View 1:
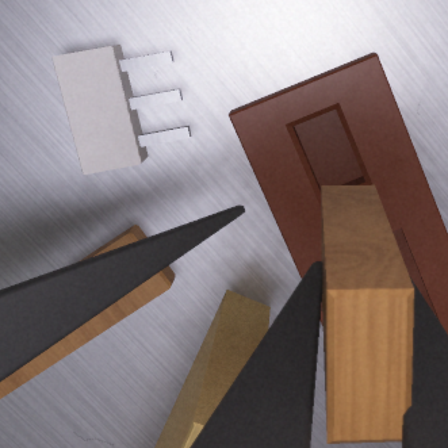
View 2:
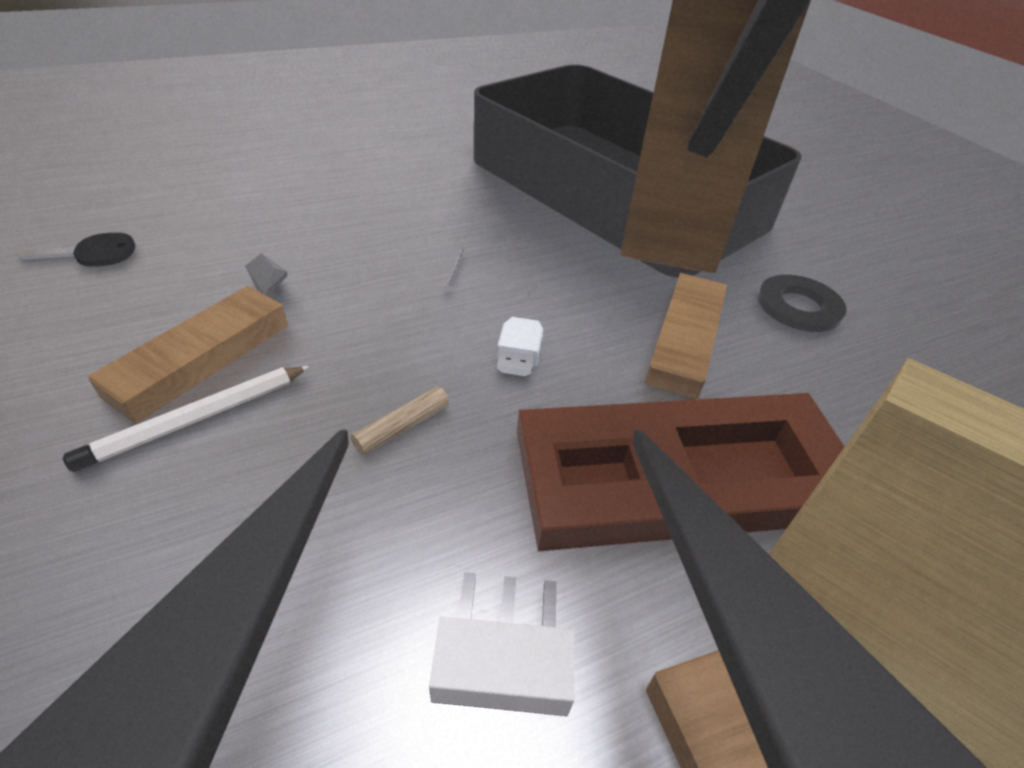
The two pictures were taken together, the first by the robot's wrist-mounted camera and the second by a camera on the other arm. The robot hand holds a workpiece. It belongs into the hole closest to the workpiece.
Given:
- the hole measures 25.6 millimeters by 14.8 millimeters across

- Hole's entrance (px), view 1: [329, 155]
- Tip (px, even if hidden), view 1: [347, 233]
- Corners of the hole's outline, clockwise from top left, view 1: [292, 127], [335, 109], [366, 183], [323, 200]
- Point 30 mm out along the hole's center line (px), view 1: [333, 173]
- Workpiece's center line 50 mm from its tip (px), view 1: [360, 311]
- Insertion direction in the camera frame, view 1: [-0.10, -0.22, 0.97]
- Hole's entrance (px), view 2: [599, 460]
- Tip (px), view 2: [668, 253]
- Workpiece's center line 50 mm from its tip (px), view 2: [731, 22]
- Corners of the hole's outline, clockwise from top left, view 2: [558, 446], [629, 441], [641, 475], [566, 481]
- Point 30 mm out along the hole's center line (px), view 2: [615, 400]
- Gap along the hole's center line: 82.3 mm
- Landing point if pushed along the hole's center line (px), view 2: [610, 461]
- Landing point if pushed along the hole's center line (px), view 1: [332, 166]

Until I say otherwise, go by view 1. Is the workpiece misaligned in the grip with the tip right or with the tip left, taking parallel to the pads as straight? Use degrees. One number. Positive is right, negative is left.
-3.1

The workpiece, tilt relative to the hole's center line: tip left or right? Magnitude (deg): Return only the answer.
Right, 1.0 degrees

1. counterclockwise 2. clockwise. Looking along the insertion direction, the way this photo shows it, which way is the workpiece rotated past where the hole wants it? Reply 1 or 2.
2

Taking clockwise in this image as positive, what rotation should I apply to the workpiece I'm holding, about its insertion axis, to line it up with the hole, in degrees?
-22.5°

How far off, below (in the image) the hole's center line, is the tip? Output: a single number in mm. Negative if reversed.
3.6
